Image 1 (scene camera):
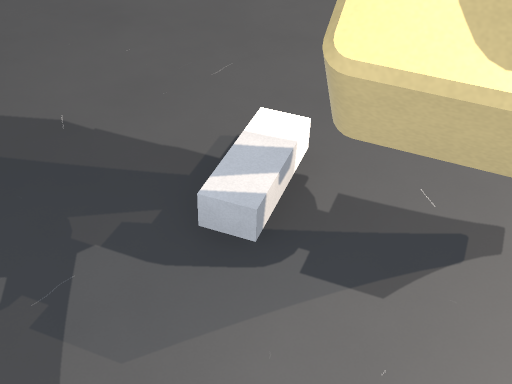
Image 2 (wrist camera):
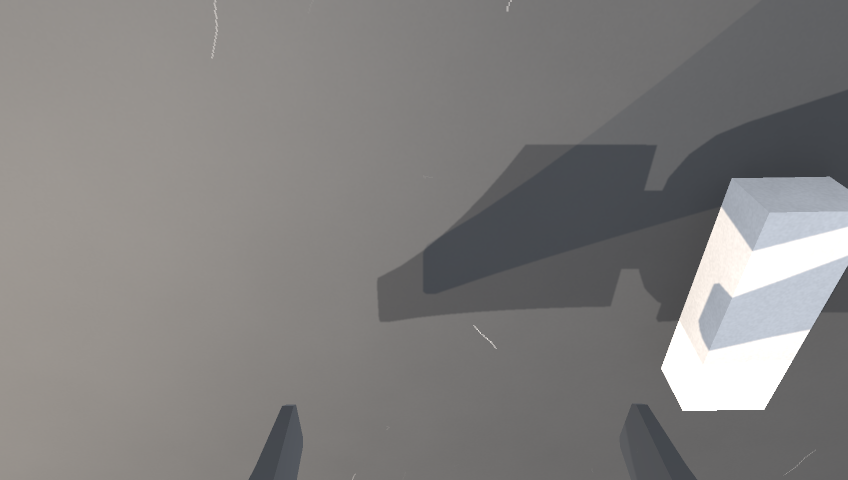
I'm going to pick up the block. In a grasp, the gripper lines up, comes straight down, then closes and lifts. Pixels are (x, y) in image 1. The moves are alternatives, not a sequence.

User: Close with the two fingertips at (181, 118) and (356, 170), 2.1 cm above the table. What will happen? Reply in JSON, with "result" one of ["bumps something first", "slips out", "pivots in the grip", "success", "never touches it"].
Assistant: {"result": "never touches it"}

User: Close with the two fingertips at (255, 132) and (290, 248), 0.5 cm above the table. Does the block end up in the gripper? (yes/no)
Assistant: no

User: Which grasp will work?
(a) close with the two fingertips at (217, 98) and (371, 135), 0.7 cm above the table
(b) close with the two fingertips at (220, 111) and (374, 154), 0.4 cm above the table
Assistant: (b)

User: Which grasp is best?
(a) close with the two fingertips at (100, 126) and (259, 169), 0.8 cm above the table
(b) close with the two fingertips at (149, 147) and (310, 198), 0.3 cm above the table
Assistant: (b)
